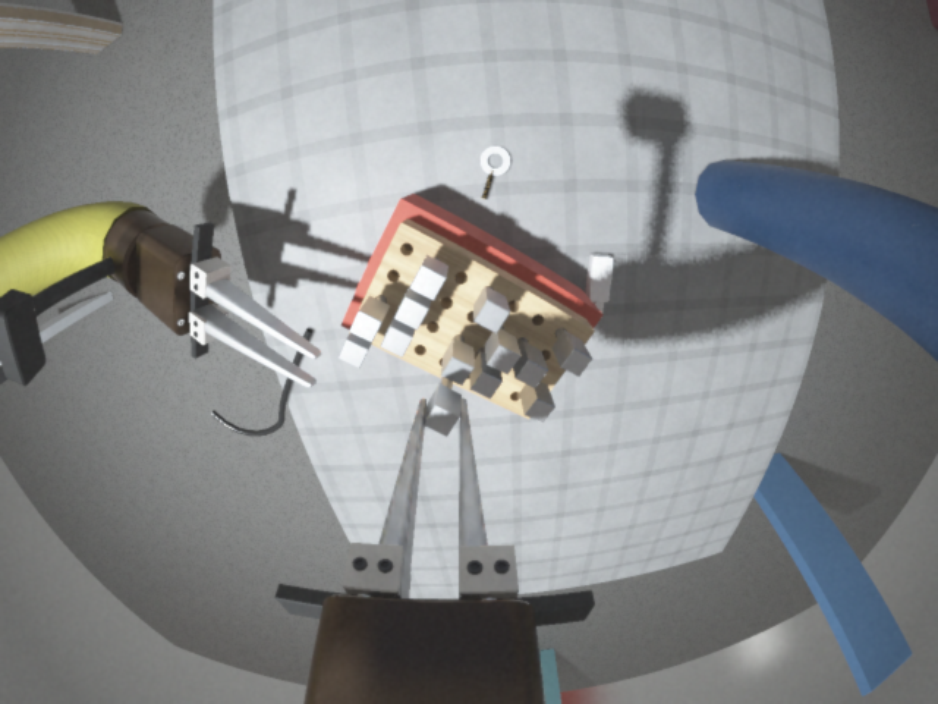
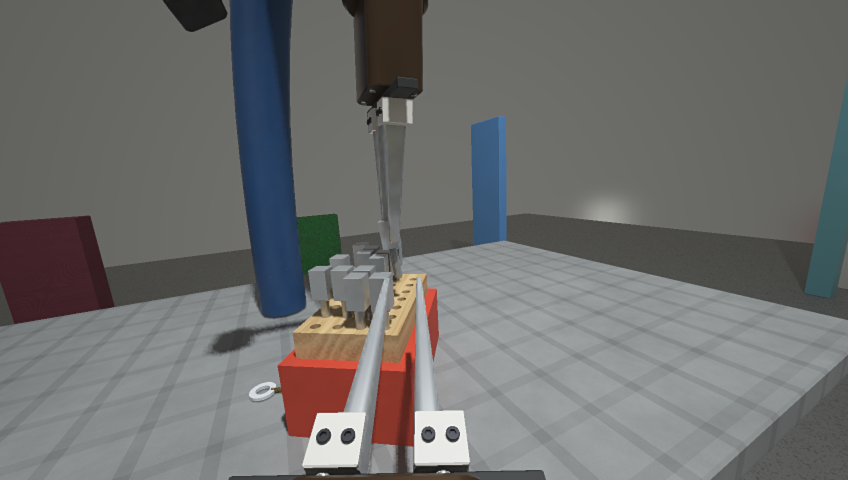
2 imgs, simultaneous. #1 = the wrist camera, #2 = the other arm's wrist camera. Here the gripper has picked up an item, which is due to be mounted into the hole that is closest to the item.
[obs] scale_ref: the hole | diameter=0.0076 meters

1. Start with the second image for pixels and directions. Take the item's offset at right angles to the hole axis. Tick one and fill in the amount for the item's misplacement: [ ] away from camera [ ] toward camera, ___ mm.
Away from camera, 2.1 mm
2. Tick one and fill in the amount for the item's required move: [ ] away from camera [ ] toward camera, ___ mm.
Toward camera, 2.1 mm
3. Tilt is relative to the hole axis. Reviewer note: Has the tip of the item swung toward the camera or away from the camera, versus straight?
The tip has swung 3° away from the camera.
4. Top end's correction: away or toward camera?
away
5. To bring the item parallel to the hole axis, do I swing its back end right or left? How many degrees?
right, 7°
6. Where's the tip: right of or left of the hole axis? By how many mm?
left, 0.8 mm
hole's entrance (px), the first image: (445, 362)
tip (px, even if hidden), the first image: (447, 376)
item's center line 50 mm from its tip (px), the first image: (441, 418)
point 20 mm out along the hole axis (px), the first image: (443, 378)
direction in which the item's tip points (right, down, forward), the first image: [0.01, -0.33, 0.94]
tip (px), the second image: (399, 278)
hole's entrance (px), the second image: (401, 299)
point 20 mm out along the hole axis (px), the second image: (400, 276)
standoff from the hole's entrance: 17.8 mm
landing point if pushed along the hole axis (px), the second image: (400, 298)
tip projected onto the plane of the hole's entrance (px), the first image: (448, 362)
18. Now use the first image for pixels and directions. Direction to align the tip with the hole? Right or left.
left
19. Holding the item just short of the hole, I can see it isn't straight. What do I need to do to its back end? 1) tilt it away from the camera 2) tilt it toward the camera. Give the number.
1
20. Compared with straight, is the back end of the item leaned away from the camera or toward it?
Toward the camera
